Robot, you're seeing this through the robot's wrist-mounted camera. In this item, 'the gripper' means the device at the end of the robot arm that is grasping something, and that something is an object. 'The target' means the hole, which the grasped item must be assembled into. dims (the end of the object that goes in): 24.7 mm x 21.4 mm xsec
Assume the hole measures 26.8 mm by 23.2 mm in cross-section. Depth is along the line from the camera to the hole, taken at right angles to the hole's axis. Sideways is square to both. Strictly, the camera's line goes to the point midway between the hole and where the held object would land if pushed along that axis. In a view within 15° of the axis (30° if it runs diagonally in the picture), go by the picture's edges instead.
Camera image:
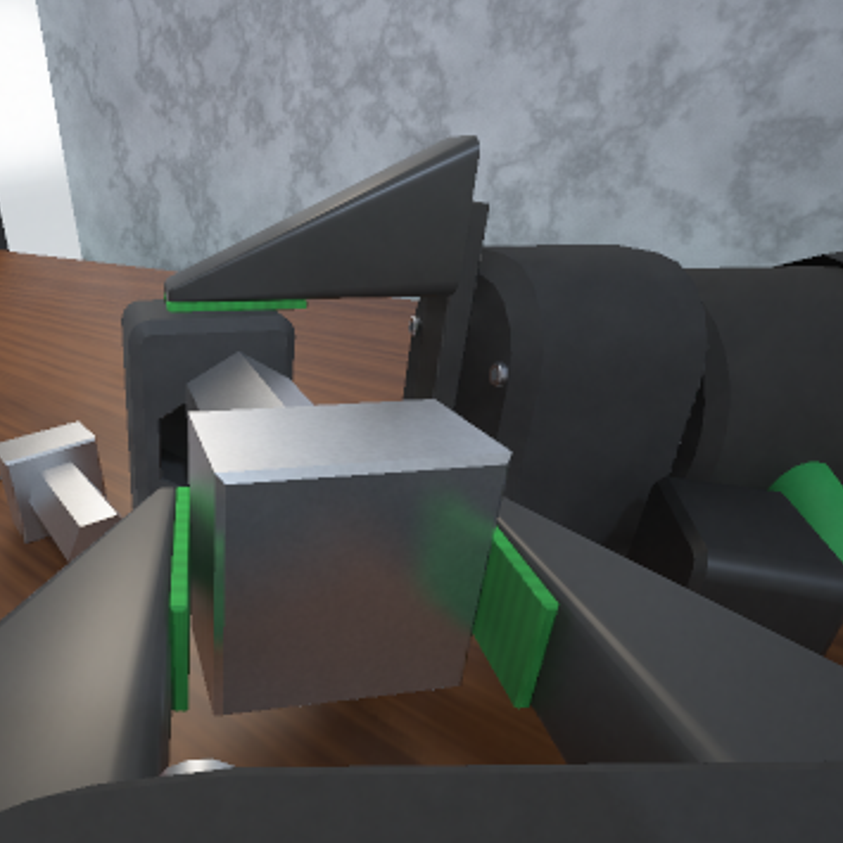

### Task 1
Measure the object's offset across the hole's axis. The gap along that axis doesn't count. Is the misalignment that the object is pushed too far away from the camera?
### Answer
No
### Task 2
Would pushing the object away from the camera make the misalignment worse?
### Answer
No
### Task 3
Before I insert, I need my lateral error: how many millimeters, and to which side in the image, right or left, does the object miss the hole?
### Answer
8.0 mm, right
